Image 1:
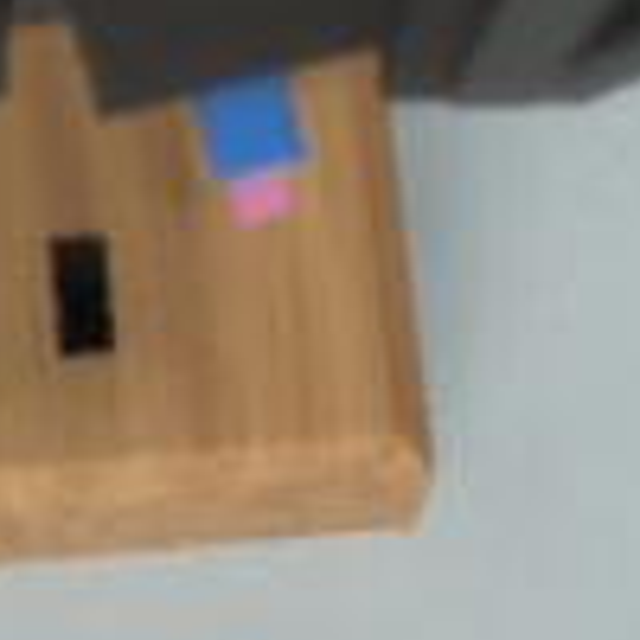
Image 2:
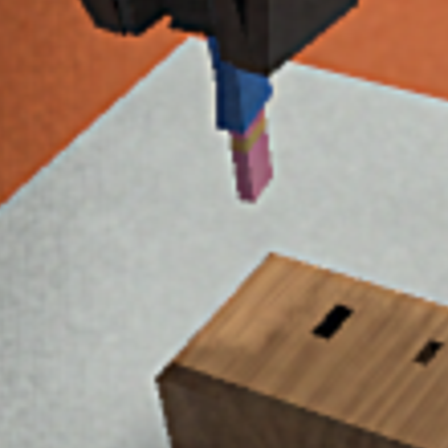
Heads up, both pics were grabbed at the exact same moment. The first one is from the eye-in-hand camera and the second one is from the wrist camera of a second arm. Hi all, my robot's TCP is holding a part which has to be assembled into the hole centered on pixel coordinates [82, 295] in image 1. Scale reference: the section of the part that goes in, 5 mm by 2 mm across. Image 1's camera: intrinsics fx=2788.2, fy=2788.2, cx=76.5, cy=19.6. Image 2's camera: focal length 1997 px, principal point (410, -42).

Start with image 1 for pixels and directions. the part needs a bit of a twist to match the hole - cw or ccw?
cw
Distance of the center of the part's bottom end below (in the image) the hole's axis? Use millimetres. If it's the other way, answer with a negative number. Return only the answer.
-1.0
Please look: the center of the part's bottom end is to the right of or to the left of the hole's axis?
right
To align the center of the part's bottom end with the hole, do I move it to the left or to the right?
left
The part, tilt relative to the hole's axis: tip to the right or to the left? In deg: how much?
right, 3 degrees
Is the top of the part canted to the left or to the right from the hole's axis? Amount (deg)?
left, 3 degrees
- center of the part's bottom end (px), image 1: (248, 160)
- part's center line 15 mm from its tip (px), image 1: (228, 33)
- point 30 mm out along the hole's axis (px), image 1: (38, 87)
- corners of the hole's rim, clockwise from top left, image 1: (47, 238), (106, 232), (117, 353), (57, 358)
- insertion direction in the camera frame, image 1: [0.05, 0.34, 0.94]
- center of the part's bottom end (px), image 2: (256, 188)
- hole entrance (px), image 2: (333, 321)
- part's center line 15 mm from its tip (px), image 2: (241, 82)
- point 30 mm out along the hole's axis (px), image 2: (299, 111)
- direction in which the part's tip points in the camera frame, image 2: [0.06, 0.84, 0.54]
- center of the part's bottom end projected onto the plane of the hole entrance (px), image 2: (277, 305)
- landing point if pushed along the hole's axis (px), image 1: (246, 271)
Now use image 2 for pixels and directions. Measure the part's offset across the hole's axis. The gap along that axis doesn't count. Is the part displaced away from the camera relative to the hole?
Yes
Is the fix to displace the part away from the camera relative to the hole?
No
